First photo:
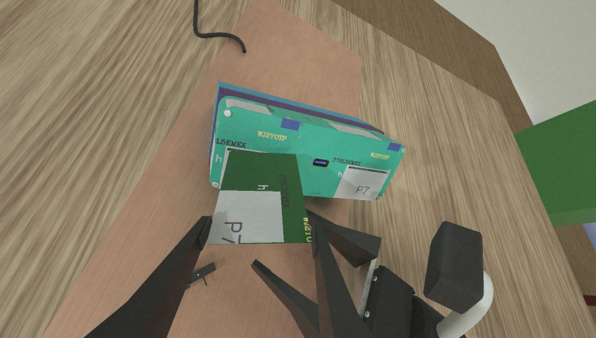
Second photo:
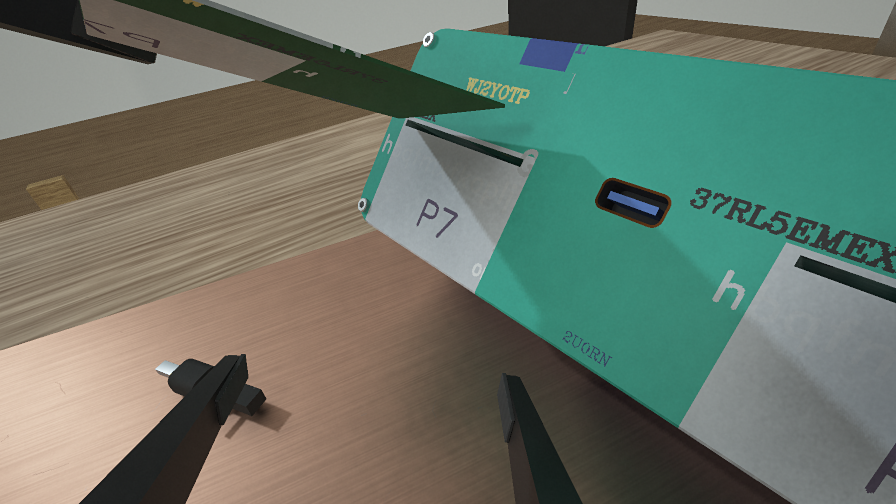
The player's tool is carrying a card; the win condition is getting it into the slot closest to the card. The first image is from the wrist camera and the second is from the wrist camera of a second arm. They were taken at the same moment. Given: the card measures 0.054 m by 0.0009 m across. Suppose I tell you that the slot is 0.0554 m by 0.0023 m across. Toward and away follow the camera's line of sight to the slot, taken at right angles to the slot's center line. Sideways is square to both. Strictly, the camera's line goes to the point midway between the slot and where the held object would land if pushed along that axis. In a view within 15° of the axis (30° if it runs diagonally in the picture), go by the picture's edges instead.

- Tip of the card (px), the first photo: (263, 152)
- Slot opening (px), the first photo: (260, 153)
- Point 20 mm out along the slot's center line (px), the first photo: (264, 164)
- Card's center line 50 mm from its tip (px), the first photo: (262, 195)
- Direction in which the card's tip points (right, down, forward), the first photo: [-0.11, -0.60, 0.79]
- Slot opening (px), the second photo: (457, 140)
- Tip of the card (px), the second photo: (444, 112)
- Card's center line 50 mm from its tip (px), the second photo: (276, 62)
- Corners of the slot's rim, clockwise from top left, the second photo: (407, 119), (523, 159), (520, 167), (405, 125)
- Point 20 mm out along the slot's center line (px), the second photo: (413, 116)
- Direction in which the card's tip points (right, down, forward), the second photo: [0.80, 0.04, 0.60]
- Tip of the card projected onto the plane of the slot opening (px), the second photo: (463, 124)
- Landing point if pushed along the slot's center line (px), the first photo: (261, 148)

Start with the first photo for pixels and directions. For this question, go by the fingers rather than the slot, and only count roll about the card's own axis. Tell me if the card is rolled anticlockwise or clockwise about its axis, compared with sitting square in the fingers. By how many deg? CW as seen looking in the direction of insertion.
Clockwise, 1 degree

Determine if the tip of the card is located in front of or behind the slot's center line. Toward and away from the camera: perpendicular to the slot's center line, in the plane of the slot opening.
In front

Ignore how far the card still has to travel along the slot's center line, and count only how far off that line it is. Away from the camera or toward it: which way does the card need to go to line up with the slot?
away

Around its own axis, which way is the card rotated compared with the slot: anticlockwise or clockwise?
Anticlockwise

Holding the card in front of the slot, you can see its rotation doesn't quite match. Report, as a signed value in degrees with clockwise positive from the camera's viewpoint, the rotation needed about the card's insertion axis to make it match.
+12 degrees

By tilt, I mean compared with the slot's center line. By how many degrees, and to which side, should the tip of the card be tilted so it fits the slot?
13° to the left

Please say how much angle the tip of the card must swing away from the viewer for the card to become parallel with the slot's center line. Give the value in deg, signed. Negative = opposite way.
4

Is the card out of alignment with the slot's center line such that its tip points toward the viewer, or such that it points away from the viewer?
Toward
